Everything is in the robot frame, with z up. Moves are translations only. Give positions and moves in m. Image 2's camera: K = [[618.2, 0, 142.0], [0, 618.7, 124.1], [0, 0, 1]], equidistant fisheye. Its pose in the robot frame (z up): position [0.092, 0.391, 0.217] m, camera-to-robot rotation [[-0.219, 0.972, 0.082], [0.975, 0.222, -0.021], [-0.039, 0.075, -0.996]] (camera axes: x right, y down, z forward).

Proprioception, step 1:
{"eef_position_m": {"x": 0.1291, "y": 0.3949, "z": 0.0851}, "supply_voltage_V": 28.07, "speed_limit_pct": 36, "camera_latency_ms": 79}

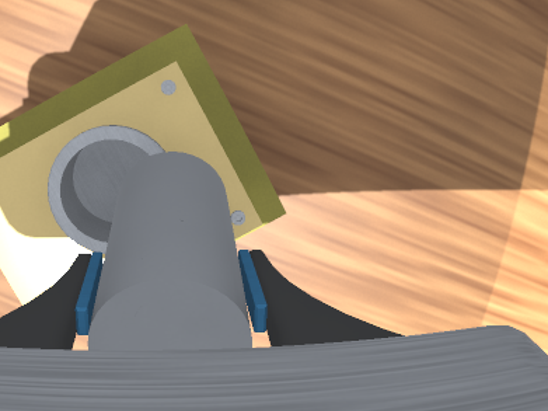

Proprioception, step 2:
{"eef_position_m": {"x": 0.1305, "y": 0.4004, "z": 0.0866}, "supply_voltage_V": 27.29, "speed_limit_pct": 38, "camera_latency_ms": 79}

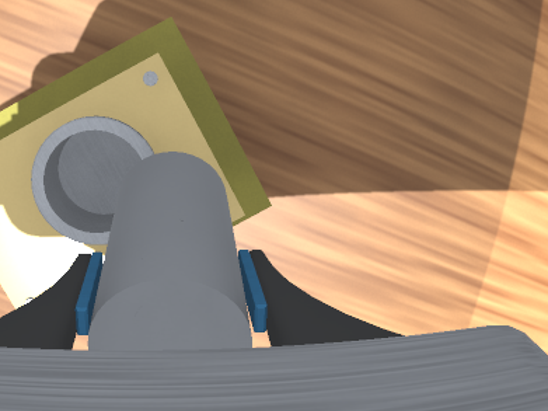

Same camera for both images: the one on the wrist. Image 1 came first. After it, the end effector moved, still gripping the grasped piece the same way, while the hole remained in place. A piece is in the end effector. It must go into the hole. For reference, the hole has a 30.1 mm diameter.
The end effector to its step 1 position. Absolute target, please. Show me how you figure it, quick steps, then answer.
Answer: Now at {"x": 0.1305, "y": 0.4004, "z": 0.0866}
Move by {"x": -0.0014, "y": -0.0055, "z": -0.0015}
x: 0.1305 - 0.0014 = 0.1291
y: 0.4004 - 0.0055 = 0.3949
z: 0.0866 - 0.0015 = 0.0851
Final answer: {"x": 0.1291, "y": 0.3949, "z": 0.0851}
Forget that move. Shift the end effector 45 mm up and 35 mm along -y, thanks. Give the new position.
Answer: {"x": 0.1305, "y": 0.3654, "z": 0.1316}
